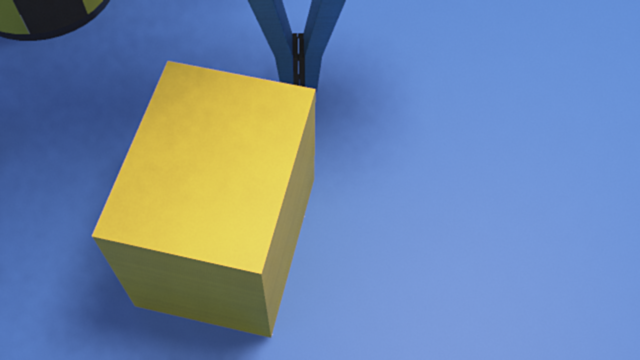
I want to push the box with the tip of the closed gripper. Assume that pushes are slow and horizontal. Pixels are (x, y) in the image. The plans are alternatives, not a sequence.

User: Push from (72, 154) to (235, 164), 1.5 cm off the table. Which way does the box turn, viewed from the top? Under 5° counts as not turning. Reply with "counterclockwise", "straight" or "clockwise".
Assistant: clockwise

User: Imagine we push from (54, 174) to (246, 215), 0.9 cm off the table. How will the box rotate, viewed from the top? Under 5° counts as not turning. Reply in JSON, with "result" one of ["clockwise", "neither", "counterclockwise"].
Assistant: {"result": "clockwise"}

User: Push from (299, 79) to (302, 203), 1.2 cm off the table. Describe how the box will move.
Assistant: It slides, and turns clockwise by about 20° (seen from above).

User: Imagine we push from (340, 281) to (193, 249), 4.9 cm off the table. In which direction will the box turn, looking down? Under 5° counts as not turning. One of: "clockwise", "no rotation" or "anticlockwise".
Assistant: clockwise
